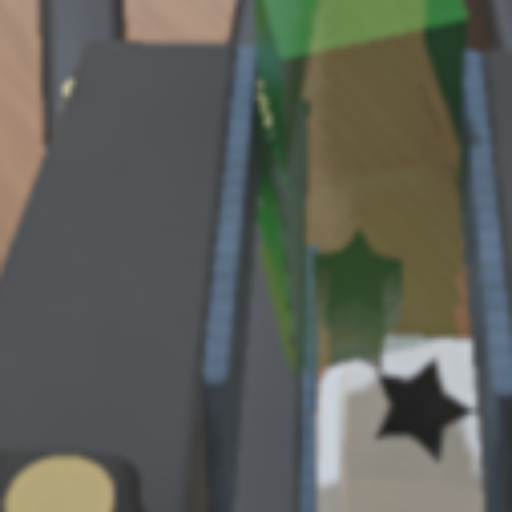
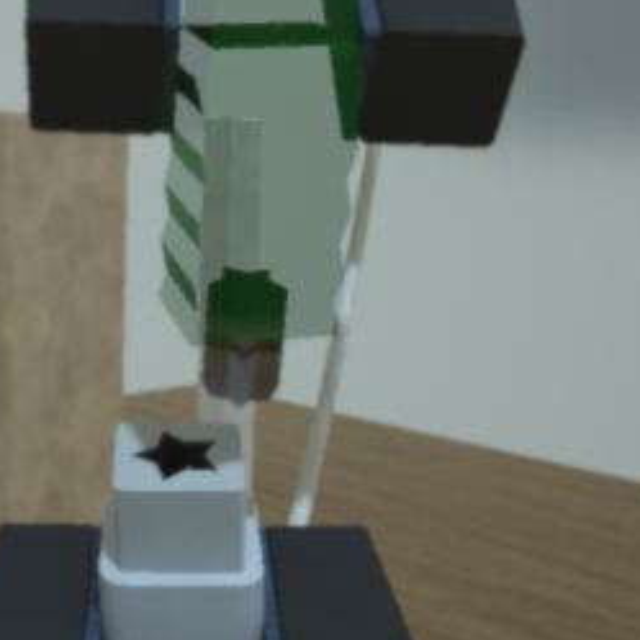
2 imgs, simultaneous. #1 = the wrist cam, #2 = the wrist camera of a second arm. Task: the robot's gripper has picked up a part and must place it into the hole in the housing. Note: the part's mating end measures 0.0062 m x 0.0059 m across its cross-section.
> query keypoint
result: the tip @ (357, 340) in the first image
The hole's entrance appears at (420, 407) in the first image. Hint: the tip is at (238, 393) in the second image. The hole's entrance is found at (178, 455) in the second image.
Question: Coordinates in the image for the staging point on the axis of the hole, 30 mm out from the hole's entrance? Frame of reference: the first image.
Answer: (463, 200)
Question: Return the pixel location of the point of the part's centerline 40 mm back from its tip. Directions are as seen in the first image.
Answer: (357, 16)
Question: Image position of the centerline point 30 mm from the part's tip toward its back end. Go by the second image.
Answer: (267, 33)
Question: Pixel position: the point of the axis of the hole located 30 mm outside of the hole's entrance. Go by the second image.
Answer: (171, 120)
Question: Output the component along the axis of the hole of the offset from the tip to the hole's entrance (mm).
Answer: 6.9 mm
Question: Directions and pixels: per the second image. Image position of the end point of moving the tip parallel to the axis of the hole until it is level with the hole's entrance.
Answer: (238, 464)
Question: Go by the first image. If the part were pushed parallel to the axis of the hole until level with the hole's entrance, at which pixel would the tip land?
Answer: (351, 382)
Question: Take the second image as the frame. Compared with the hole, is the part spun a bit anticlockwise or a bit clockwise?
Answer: anticlockwise
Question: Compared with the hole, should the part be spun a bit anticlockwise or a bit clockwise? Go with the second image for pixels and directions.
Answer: clockwise
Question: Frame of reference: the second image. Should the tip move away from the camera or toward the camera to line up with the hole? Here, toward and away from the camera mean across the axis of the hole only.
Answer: away
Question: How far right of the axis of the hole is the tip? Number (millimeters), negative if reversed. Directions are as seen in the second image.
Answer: 5.1
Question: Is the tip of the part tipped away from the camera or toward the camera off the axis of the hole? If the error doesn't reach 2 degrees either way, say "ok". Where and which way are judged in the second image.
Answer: ok
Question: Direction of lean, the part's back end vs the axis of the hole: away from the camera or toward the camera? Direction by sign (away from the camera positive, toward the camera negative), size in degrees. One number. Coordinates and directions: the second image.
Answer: 0
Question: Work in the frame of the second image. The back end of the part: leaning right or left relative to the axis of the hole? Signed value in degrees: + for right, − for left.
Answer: 4
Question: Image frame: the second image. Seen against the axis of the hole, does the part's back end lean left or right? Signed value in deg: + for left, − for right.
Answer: -4
